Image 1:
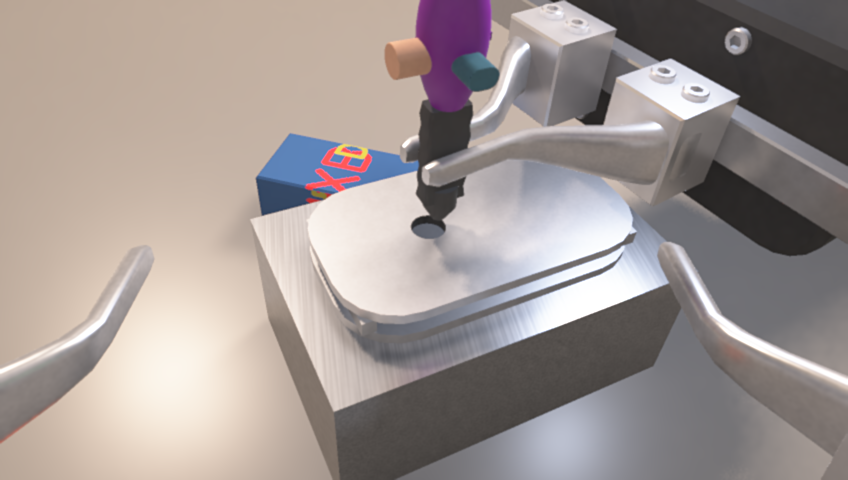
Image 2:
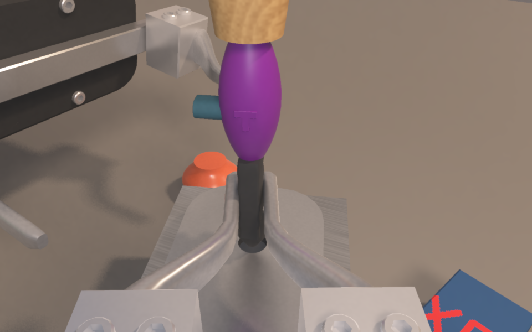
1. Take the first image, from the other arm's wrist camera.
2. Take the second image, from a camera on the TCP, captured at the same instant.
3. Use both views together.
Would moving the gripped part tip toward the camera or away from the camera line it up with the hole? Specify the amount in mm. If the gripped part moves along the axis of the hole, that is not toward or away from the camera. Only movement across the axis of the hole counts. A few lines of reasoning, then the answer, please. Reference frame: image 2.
Image 2: leading end at [252, 242], hole at [252, 242]
Image 1: leading end at [438, 215], hole at [428, 226]
Let g be the gap along the axis, d the offset away from image 2's camera, and s the offset to the right in image 2
s ≈ -0.1 mm
In image 2 it looks 0.0 mm out along the axis: 0.71 g + 0.71 d = 0.0
In image 1 it looks 2.5 mm out along the axis: 0.74 g - 0.41 d + 0.53 s = 2.5
Solving: g = 2.2 mm, d = -2.2 mm
Answer: away, 2.2 mm

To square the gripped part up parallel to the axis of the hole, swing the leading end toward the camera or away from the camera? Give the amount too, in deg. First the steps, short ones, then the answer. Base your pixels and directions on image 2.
Leading end at [252, 242]
50 mm back along its center line: [249, 46]
If it were straight, that would be at [249, 46]
The difference has a component of 0.0 px away from the camera
At about 1.9 px/mm, that's 0.0 / 1.9 = 0.0 mm
Its rear end leans asin(0.0 / 50) = 0° that way
Answer: 0°
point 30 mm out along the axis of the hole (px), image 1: [436, 100]
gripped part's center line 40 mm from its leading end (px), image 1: [453, 32]
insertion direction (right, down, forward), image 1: [-0.05, 0.73, 0.68]
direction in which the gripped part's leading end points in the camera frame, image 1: [-0.05, 0.73, 0.68]
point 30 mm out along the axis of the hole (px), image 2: [251, 143]
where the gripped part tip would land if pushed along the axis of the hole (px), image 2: [252, 248]
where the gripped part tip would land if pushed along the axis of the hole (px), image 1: [437, 223]
